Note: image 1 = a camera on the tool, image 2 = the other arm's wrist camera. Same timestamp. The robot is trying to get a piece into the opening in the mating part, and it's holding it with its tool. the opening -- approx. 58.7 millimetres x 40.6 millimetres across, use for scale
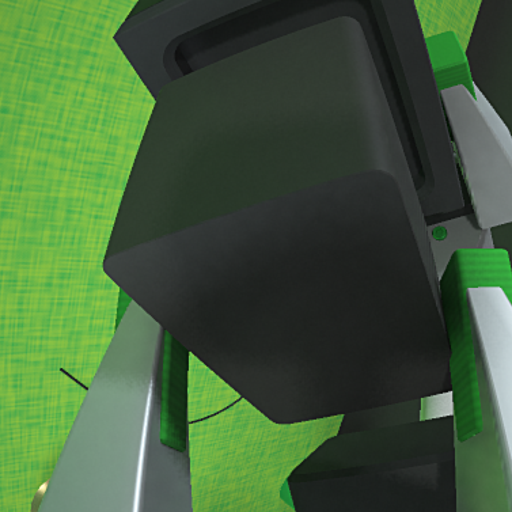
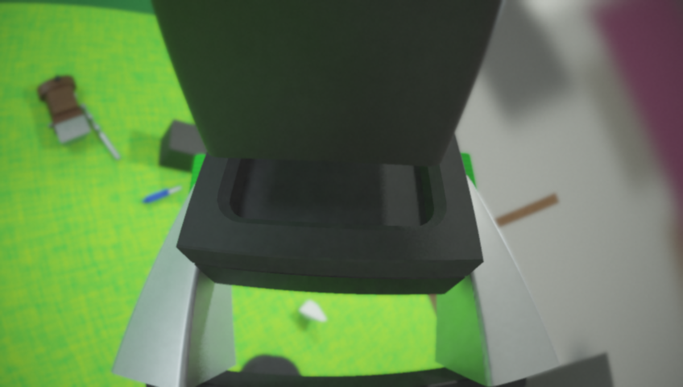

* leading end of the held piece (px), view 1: (307, 164)
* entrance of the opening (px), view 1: (312, 126)
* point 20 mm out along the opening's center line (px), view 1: (315, 185)
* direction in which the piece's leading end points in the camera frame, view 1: [-0.07, -0.82, 0.57]
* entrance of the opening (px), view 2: (337, 108)
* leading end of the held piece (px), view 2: (332, 58)
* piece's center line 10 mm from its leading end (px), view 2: (333, 15)
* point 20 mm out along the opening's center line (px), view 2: (339, 32)
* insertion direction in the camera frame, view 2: [-0.03, 0.57, 0.82]
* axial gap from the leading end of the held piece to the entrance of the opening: 13.6 mm
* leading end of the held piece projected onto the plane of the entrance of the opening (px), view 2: (331, 106)
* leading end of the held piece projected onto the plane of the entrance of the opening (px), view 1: (306, 126)
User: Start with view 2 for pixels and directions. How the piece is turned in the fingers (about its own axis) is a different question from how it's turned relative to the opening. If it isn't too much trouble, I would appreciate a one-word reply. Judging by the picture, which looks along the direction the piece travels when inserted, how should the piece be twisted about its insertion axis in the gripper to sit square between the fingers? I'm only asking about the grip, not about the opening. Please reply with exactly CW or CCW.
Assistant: CW
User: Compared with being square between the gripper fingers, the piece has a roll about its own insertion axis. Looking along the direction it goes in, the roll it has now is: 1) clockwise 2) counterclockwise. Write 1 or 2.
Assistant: 2
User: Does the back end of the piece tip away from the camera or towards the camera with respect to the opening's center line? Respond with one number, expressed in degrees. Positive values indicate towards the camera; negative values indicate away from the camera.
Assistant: 0
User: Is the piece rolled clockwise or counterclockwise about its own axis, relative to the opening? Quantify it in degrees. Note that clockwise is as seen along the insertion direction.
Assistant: 0°
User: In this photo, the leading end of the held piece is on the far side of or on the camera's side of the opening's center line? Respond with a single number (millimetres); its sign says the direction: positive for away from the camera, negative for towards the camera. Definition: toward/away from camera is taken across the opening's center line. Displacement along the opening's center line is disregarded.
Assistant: +0.5
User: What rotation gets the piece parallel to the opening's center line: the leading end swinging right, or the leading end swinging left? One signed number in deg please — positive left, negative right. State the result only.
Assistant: 0
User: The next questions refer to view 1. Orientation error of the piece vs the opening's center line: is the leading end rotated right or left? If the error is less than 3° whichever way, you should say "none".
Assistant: none
